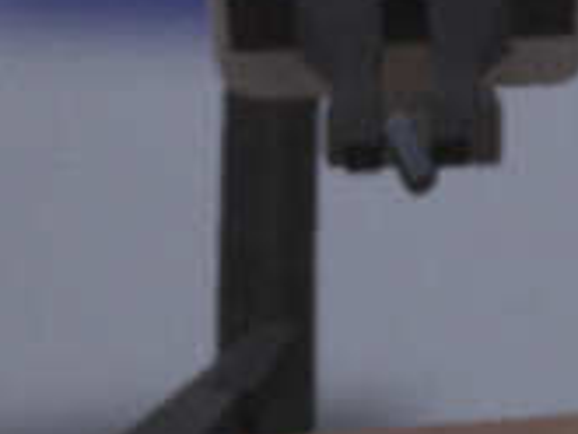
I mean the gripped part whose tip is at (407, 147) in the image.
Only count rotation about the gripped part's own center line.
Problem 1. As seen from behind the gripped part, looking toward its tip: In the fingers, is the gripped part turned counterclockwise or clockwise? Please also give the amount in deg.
22.7° clockwise
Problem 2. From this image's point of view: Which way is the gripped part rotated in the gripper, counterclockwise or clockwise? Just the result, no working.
counterclockwise
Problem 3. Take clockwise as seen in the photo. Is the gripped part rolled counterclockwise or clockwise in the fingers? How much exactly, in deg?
22.7° counterclockwise
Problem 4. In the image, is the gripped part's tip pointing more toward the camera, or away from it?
toward
